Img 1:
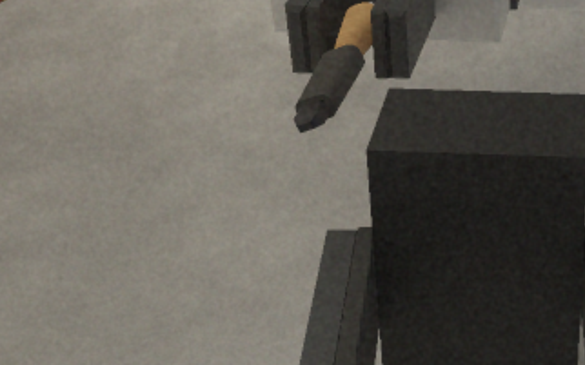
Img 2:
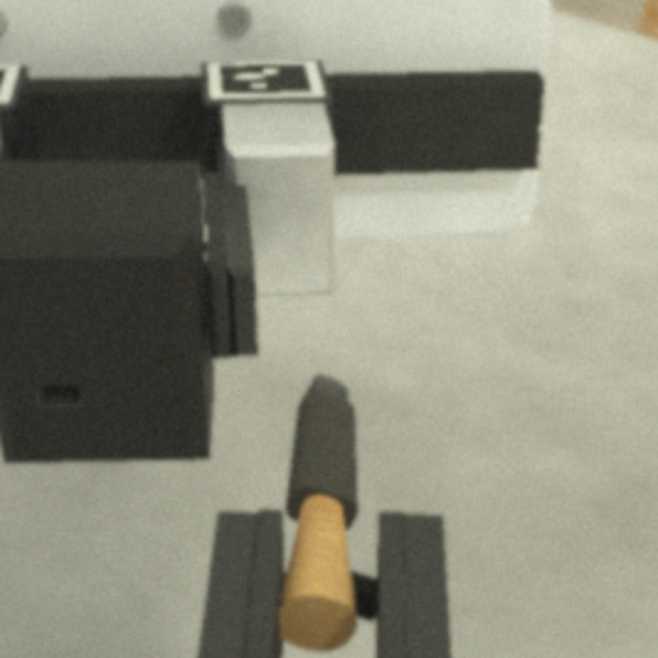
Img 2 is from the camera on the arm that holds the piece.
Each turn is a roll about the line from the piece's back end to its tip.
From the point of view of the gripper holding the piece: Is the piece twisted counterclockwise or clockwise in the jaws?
Clockwise
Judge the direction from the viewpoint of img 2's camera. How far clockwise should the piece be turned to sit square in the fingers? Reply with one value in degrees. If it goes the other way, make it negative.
-23.0
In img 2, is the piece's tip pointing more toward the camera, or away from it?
Away
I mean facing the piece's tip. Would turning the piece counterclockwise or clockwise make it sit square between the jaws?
Clockwise
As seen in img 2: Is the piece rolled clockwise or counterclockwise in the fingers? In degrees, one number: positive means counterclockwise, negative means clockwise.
-23.0
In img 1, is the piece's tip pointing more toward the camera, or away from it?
Toward
